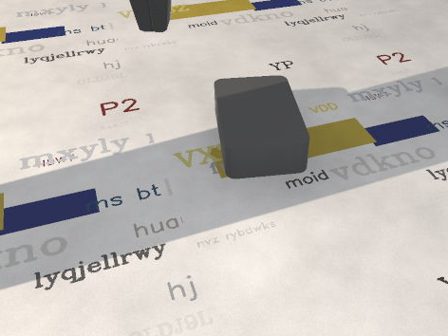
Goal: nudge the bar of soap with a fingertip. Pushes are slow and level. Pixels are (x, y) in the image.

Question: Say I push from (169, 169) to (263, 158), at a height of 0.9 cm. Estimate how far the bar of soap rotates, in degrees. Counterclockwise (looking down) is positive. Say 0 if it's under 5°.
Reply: 31
